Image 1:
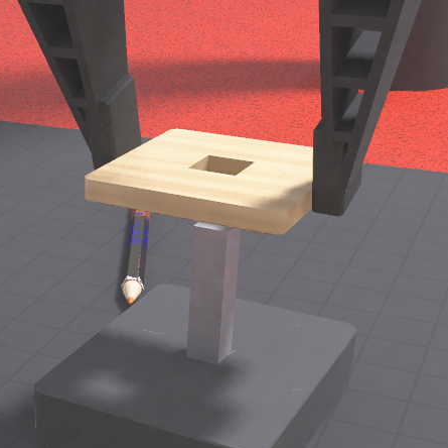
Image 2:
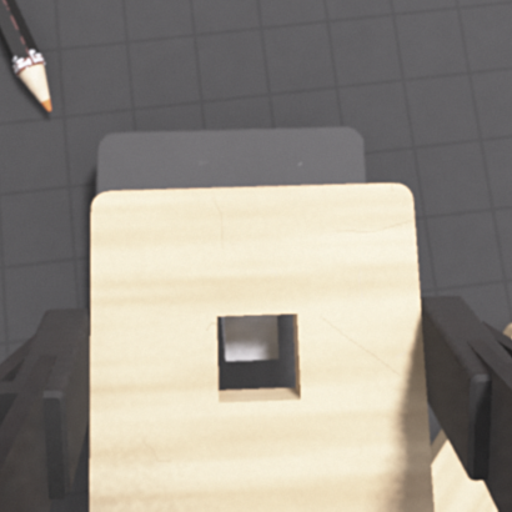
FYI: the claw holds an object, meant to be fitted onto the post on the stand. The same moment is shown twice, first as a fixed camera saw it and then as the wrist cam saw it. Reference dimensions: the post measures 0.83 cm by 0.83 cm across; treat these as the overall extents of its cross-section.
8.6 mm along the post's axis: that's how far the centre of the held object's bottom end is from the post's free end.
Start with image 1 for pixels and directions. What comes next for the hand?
It's lined up and straight, so guide it straight on.
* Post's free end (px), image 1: [217, 223]
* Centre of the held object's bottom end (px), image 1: [220, 186]
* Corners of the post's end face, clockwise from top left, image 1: [193, 225], [208, 214], [241, 220], [227, 232]
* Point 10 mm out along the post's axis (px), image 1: [220, 180]
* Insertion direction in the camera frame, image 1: [0.01, 0.87, 0.50]
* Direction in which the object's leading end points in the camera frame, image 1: [0.01, 0.87, 0.50]
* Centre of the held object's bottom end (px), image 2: [255, 347]
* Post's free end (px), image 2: [251, 332]
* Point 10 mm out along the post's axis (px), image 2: [256, 349]
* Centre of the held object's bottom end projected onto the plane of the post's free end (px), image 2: [251, 333]
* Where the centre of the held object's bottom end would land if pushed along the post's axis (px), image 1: [217, 223]
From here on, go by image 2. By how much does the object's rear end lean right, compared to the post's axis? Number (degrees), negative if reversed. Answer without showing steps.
0
